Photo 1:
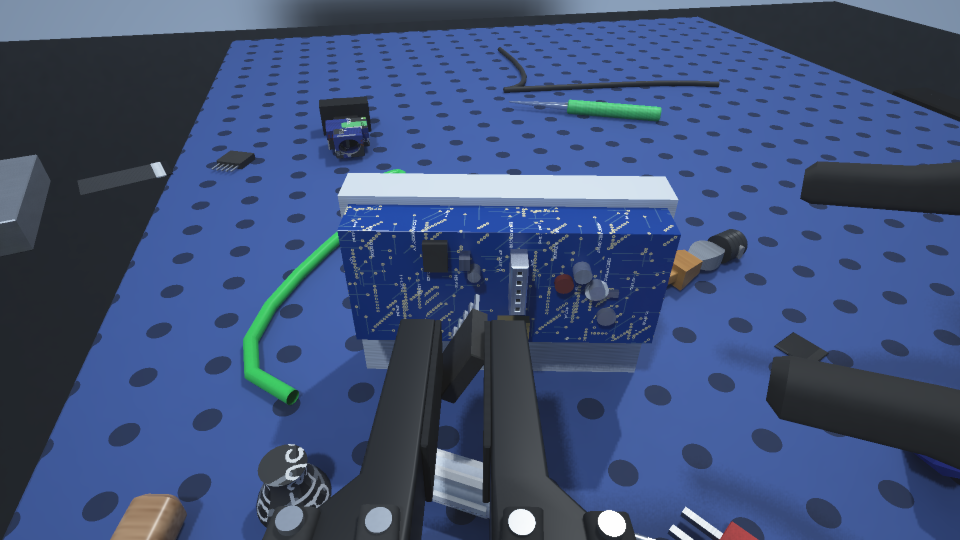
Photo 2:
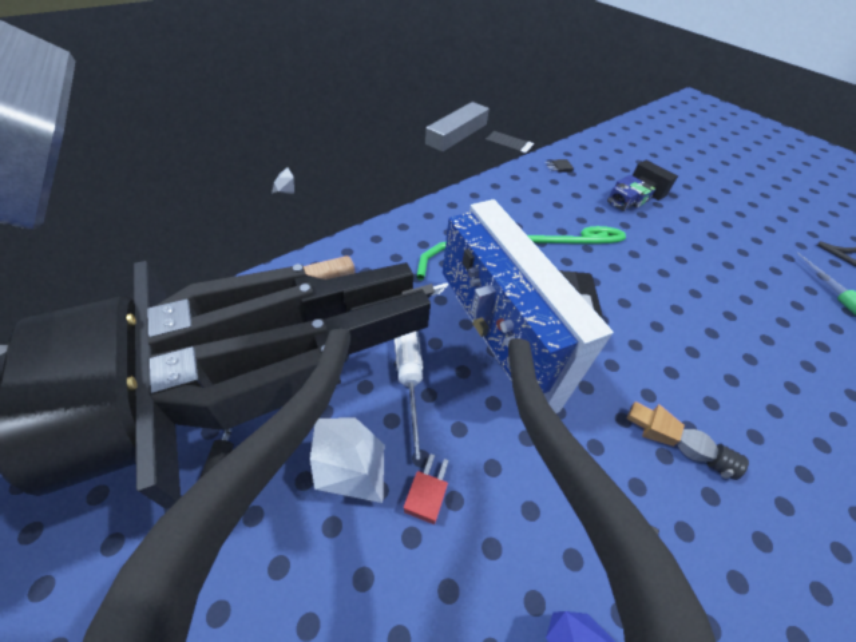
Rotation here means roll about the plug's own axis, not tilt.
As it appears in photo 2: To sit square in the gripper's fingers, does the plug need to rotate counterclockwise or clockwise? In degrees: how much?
counterclockwise, 27.1°
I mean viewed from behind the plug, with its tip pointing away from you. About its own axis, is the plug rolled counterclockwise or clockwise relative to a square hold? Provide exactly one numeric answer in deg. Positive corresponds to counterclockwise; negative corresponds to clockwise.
-27.1
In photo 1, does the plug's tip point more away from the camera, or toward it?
away
